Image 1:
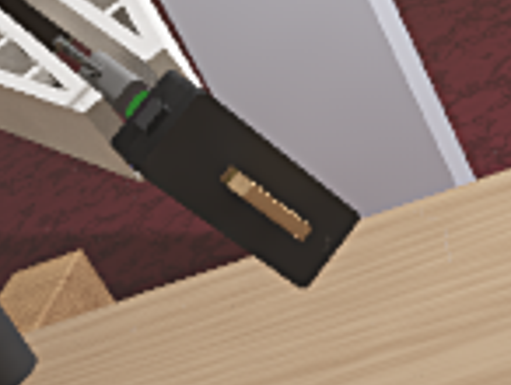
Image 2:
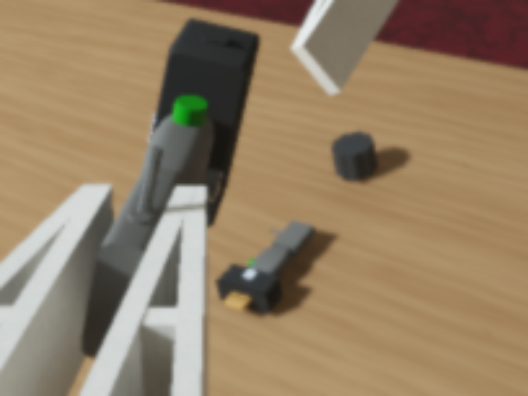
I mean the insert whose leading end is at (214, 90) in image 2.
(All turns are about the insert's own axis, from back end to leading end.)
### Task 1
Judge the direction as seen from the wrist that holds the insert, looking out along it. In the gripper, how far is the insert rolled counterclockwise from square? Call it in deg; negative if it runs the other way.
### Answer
-13
